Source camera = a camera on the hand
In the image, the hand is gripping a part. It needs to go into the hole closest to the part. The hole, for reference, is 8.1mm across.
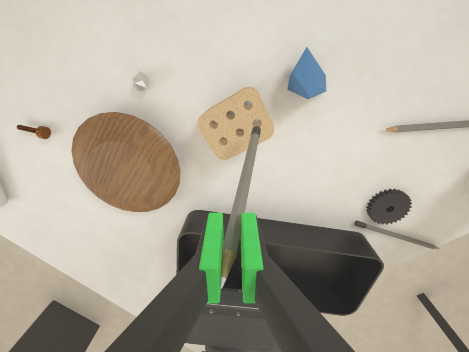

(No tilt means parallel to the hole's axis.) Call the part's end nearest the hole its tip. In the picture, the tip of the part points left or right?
right

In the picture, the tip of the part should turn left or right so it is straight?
left

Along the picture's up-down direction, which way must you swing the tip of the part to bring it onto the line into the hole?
Downward

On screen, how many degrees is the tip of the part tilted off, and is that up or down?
13°, up

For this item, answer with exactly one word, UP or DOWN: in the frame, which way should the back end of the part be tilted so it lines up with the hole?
UP
